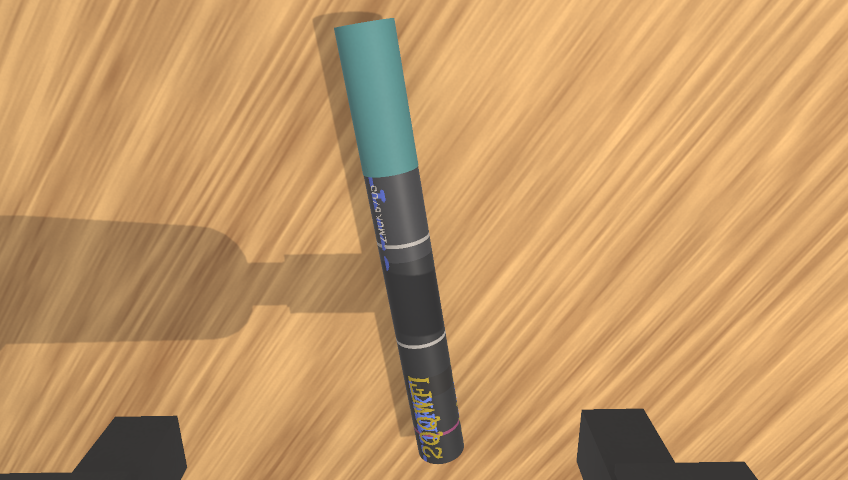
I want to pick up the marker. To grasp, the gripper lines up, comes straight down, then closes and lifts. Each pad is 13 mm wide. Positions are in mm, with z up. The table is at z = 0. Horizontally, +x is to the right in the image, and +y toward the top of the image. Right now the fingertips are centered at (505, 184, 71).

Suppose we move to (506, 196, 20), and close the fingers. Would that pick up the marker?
No

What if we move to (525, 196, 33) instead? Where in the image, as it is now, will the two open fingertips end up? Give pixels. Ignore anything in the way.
(305, 302) and (616, 297)

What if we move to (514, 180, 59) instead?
(245, 414) and (601, 409)

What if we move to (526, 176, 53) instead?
(303, 415) and (641, 410)

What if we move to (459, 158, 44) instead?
(64, 448) and (372, 443)

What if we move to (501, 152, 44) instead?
(221, 466) and (524, 461)

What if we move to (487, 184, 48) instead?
(145, 377) and (480, 372)
